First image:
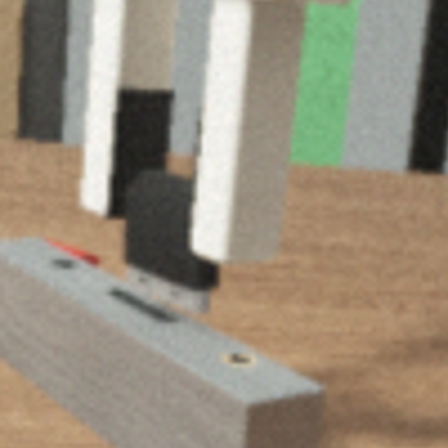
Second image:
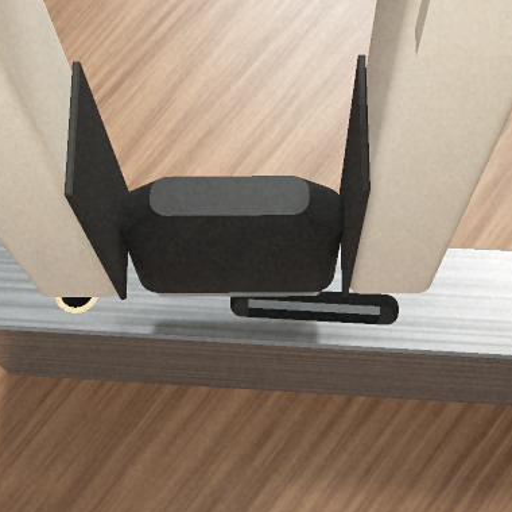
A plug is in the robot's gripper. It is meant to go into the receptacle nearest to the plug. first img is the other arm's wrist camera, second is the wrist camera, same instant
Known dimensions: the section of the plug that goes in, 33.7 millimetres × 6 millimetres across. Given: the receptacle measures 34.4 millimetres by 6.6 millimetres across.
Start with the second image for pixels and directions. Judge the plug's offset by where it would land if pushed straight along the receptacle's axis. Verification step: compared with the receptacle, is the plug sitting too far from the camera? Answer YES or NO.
YES
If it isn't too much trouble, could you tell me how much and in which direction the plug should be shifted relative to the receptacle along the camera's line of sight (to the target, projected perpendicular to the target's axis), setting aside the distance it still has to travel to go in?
2 mm toward the camera
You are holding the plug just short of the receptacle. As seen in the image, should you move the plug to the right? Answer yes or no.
Yes
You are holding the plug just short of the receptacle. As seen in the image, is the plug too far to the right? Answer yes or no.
No
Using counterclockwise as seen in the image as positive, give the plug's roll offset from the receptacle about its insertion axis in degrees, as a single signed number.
3.9
